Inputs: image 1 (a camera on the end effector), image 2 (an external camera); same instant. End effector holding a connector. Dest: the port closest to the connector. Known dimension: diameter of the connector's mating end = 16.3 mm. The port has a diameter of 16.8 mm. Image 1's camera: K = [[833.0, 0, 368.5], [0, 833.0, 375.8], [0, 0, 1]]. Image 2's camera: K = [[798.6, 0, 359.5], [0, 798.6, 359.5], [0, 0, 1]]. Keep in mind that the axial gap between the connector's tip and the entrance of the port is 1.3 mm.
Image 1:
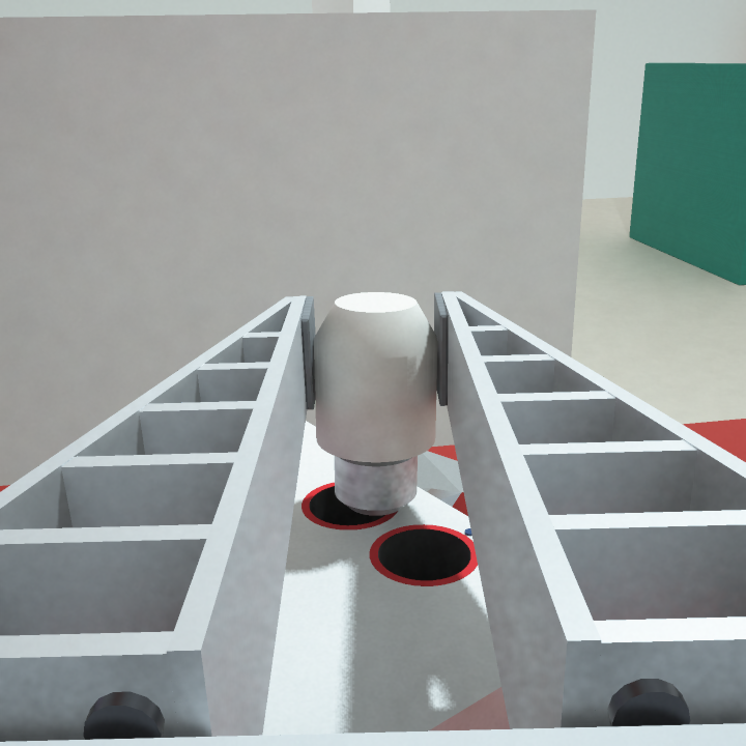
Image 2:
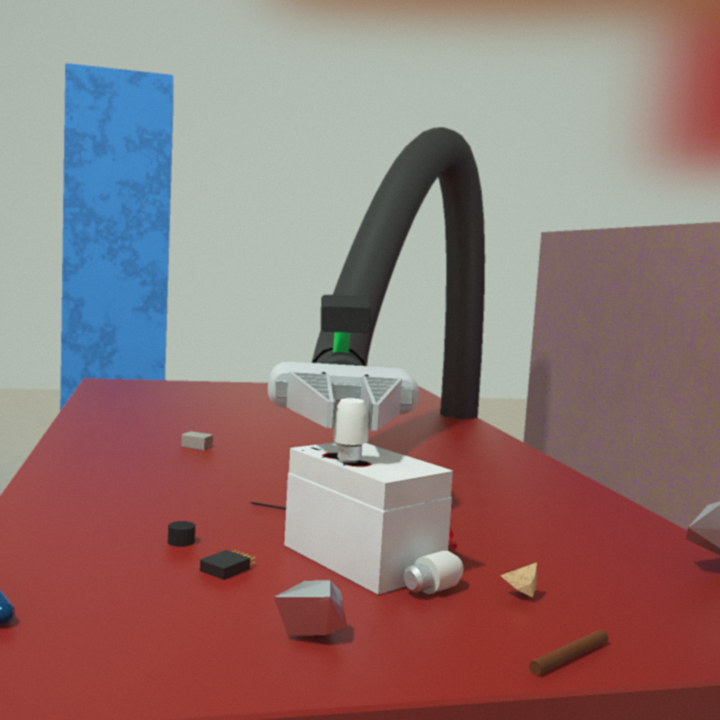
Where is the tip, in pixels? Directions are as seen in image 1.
(375, 501)

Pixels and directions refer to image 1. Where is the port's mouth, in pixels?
(350, 503)

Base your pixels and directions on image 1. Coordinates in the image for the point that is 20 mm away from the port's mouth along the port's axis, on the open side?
(348, 412)

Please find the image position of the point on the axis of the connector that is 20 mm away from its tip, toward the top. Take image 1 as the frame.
(375, 408)

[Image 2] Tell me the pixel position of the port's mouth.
(357, 463)

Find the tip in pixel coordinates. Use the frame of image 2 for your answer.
(349, 460)

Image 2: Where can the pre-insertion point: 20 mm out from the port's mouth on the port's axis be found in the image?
(359, 434)

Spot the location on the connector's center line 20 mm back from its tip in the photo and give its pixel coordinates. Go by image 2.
(350, 431)

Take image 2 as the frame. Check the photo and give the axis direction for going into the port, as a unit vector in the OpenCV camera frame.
[-0.06, 0.99, 0.12]

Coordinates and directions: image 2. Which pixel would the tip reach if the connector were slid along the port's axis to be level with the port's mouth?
(349, 462)

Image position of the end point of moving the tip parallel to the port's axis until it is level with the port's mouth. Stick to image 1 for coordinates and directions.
(375, 507)

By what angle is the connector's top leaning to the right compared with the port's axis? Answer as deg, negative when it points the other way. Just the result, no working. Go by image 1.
1

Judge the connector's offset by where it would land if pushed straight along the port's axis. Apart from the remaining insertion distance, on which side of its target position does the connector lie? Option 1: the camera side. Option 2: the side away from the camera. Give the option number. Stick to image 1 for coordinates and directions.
1

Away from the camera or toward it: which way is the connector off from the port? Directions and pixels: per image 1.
toward

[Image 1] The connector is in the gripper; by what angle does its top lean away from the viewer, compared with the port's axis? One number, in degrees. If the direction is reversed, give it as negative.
2

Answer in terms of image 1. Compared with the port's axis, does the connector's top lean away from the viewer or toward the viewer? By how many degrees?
2 degrees away

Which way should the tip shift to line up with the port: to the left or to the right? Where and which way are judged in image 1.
Left

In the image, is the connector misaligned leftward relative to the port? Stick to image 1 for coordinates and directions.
No
